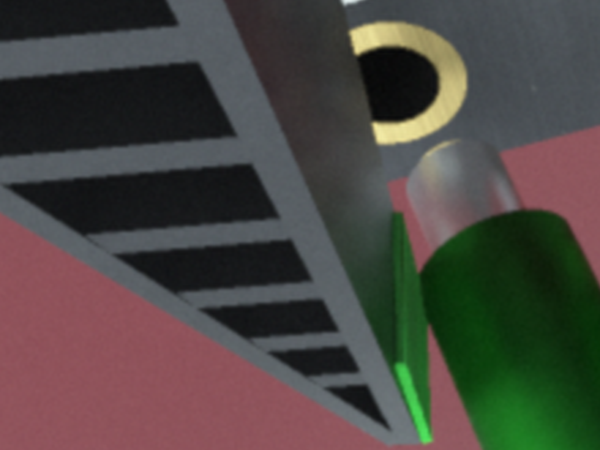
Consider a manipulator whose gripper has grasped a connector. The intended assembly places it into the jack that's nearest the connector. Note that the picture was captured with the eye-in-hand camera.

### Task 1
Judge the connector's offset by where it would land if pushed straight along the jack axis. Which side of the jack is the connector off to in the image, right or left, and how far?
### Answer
Right, 5.5 mm
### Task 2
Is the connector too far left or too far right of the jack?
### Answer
right
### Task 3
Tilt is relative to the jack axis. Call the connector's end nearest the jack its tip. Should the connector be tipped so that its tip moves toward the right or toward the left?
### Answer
Its tip should move toward the right.
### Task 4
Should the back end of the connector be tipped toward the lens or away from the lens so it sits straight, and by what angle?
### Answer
Toward the lens, 5°
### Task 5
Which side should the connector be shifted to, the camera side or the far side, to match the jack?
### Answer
The camera side, 3.3 mm.
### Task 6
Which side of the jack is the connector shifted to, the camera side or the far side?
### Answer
The far side, 3.3 mm.
